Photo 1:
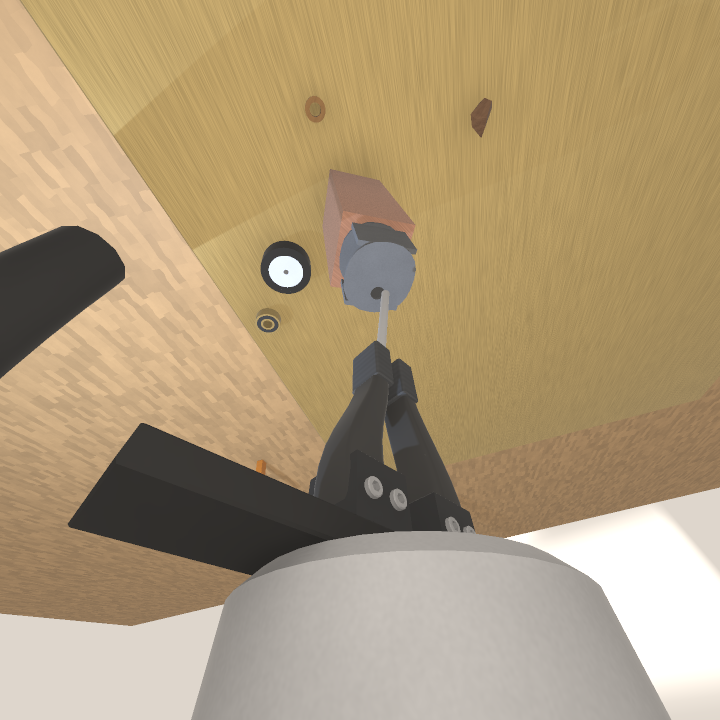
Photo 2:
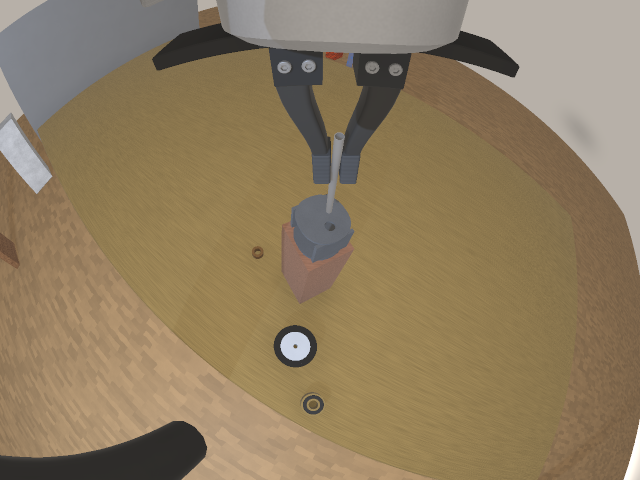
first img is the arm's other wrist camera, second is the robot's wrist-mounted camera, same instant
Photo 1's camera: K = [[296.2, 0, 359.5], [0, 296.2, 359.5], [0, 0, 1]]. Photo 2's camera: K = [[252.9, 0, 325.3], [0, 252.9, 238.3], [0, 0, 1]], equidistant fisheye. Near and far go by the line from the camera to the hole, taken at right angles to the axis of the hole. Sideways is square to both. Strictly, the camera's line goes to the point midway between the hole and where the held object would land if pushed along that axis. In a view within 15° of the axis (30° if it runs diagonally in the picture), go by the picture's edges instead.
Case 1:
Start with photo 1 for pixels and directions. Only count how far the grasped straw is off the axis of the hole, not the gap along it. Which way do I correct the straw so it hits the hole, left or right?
left
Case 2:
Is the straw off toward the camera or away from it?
toward
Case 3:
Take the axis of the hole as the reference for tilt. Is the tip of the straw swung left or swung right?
It's swung right.
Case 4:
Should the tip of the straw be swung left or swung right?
It should be swung left.
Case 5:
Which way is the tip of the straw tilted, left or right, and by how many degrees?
Right, 15 degrees
